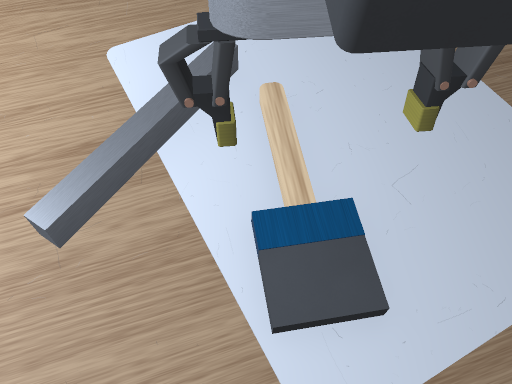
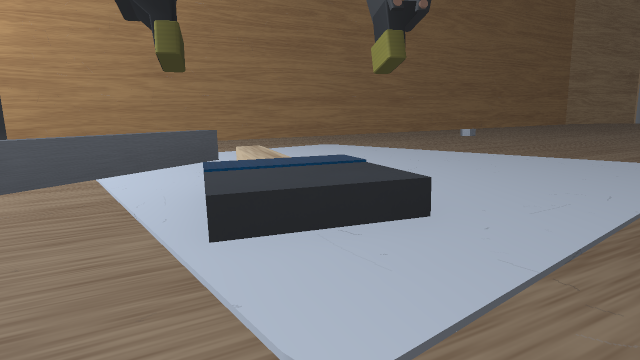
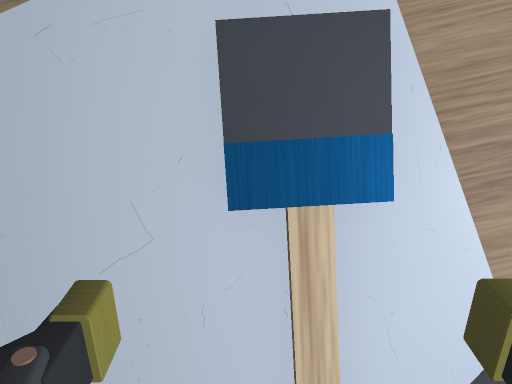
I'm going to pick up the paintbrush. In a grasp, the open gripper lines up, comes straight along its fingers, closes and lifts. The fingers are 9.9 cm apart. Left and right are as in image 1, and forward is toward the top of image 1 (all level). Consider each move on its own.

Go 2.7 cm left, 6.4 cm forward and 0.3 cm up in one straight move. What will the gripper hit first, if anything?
Nothing

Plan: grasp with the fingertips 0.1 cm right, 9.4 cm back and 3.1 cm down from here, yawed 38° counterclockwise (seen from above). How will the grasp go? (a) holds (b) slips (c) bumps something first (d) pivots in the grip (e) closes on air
e

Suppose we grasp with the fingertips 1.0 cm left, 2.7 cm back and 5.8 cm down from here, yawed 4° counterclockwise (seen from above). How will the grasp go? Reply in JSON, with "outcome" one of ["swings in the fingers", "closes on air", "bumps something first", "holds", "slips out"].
{"outcome": "bumps something first"}

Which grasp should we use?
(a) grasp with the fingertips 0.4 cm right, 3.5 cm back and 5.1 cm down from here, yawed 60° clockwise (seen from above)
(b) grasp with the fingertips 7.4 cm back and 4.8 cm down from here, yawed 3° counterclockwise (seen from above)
(b)

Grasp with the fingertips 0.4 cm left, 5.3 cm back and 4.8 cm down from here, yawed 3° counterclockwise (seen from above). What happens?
It's held firmly, and lifts cleanly.

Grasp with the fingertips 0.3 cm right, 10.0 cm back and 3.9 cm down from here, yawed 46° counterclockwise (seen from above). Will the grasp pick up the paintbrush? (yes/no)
no

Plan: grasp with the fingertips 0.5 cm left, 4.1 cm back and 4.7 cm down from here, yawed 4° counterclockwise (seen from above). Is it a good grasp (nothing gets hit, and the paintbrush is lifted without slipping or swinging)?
Yes

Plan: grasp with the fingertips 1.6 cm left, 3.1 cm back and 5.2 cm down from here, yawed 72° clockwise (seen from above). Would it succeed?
No.
